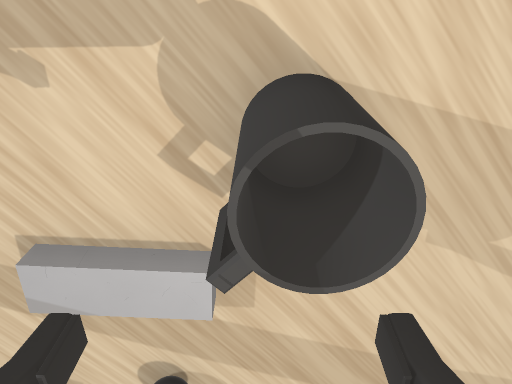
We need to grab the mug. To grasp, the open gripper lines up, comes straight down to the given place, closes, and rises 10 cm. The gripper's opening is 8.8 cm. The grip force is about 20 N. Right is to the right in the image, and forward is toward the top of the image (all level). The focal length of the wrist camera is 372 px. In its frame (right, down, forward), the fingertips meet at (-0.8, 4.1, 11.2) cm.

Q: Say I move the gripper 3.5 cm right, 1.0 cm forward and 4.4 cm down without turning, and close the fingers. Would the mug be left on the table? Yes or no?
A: No

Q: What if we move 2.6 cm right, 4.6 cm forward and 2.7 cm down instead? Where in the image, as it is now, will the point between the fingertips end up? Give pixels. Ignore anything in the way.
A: (314, 151)

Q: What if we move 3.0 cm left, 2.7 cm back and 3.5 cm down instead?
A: (167, 310)
